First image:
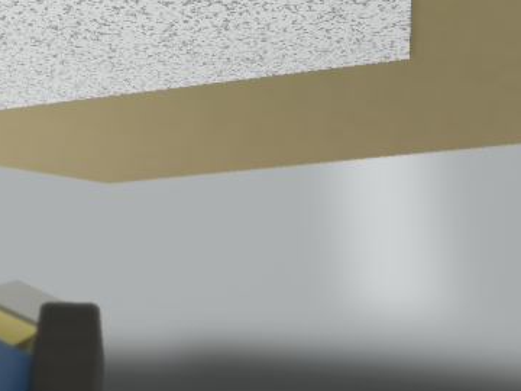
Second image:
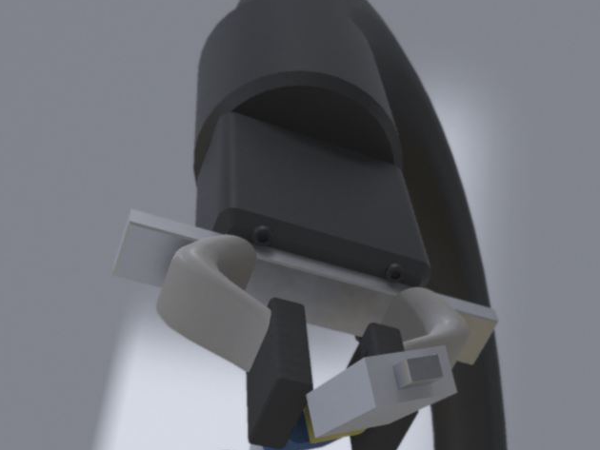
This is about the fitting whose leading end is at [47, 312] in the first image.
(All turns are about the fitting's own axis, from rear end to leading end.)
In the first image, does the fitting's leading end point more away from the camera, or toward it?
away

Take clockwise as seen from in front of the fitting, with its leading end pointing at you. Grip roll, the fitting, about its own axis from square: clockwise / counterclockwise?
counterclockwise

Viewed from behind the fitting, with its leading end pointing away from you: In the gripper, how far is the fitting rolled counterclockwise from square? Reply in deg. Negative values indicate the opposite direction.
-21
